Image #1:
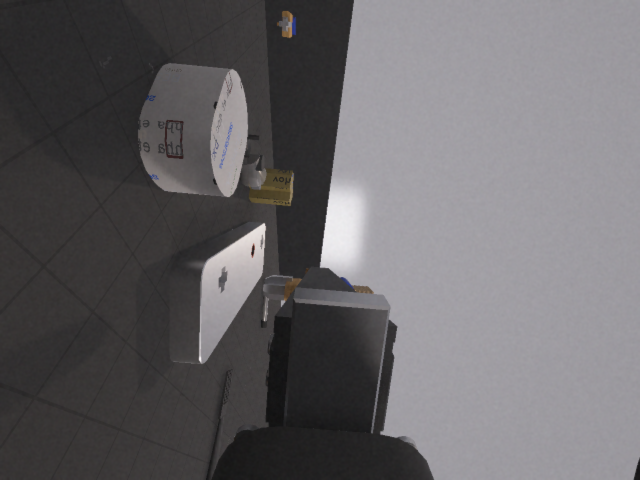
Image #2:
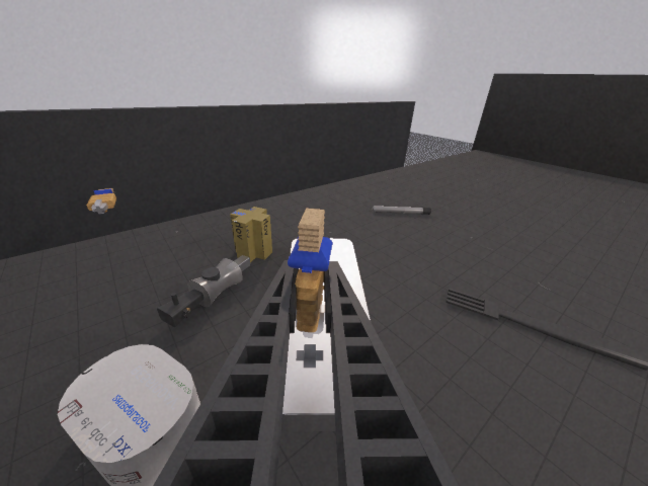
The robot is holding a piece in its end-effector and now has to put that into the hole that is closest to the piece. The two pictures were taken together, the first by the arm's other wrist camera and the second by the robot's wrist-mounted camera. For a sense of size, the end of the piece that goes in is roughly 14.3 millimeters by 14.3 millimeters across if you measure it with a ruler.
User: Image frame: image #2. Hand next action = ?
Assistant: Twist the piece 9 degrees anticlockwise, as seen from its back end. Move the piece 0.0058 m away from the viewer. Then push it straight in.

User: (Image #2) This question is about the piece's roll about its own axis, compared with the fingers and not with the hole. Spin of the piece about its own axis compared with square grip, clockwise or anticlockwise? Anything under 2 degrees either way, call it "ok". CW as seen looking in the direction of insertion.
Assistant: clockwise

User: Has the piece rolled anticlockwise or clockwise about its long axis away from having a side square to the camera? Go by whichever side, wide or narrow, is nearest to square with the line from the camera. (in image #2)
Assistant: clockwise

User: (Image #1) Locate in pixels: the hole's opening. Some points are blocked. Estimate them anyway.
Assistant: (223, 279)

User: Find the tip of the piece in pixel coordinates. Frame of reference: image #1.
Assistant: (264, 286)

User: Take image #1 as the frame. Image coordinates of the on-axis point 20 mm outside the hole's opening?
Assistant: (254, 282)

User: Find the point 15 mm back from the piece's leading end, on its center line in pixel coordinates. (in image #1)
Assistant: (288, 288)

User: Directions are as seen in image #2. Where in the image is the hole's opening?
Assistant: (309, 355)

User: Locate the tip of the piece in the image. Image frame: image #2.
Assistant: (310, 330)

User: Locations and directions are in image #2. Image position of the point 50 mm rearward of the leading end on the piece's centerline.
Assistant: (311, 250)

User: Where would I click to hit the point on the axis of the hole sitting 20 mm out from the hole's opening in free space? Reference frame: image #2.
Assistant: (310, 332)

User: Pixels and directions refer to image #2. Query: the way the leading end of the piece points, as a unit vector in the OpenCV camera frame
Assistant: [-0.03, 0.87, 0.50]

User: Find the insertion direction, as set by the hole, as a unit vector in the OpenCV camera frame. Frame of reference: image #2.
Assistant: [-0.03, 0.87, 0.50]

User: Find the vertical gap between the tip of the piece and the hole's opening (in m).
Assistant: 0.0278 m

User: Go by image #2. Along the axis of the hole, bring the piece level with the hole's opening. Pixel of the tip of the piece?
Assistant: (309, 364)

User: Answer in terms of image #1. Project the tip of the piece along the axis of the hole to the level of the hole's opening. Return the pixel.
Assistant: (219, 282)

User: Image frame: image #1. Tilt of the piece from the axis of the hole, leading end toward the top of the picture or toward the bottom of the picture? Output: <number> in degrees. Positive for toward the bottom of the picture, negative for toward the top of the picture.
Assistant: 0
